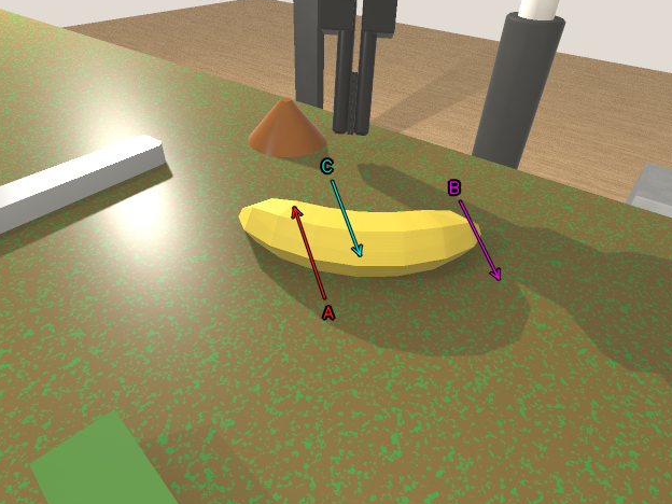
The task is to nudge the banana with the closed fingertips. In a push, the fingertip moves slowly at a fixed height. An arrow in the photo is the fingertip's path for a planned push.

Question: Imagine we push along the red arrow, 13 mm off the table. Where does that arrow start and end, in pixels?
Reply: From (324, 298) to (294, 207)

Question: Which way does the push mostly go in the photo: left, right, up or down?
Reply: up

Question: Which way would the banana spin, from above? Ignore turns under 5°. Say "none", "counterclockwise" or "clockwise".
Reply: clockwise
